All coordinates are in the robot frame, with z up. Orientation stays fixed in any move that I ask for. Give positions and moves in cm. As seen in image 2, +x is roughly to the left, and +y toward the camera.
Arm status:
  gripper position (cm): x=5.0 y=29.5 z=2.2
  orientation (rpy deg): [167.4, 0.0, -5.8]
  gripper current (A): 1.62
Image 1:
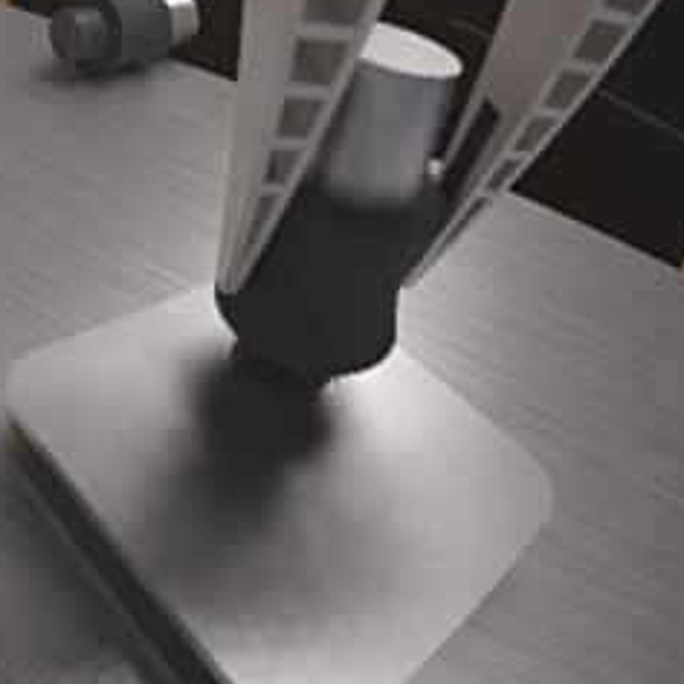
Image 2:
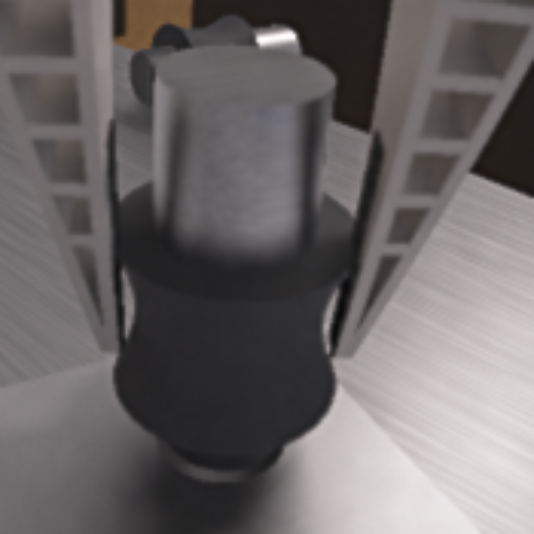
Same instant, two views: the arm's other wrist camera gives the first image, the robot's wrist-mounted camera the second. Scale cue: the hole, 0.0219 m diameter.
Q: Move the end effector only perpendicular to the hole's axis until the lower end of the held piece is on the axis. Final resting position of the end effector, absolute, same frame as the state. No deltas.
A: x=5.0 y=29.5 z=2.2
